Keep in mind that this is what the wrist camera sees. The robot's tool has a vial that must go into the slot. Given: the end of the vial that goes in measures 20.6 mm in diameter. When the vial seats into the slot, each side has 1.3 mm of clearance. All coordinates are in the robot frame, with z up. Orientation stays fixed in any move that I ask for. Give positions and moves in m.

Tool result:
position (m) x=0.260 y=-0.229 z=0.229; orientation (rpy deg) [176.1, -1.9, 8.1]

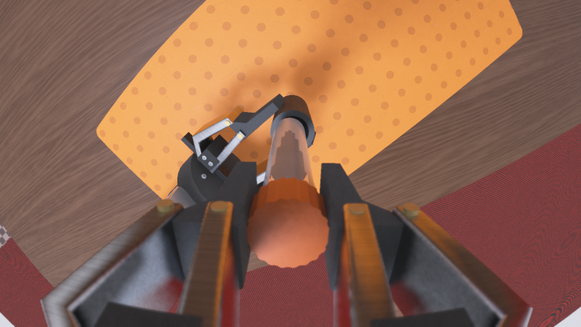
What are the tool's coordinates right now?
x=0.260 y=-0.229 z=0.229
